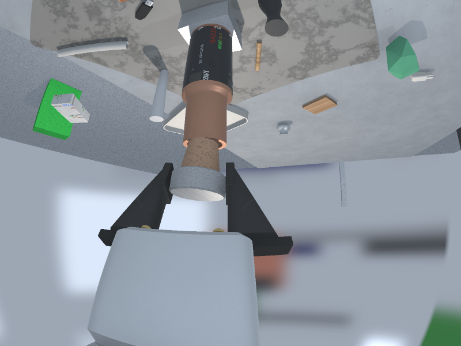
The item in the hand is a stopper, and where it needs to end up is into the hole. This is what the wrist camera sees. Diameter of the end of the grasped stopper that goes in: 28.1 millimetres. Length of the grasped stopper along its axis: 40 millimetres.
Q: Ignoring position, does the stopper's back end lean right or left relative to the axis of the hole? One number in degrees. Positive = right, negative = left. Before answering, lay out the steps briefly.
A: Leading end at [203, 144]
30 mm back along its center line: [198, 182]
If it were straight, that would be at [202, 184]
The difference has a component of 3.9 px left
At about 1.38 px/mm, that's 3.9 / 1.38 = 2.8 mm
Its back end leans asin(2.8 / 30) = 5° that way, so its leading end points right
So: -5

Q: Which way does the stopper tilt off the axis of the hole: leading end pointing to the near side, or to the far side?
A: far side

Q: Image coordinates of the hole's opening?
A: [204, 144]

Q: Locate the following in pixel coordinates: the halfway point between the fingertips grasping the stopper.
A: [199, 172]

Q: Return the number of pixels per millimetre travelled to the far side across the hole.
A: 0.4

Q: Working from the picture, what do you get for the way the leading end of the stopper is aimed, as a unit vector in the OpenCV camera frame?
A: [0.07, -0.94, 0.34]

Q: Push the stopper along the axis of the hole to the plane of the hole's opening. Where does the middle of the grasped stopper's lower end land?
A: [203, 141]
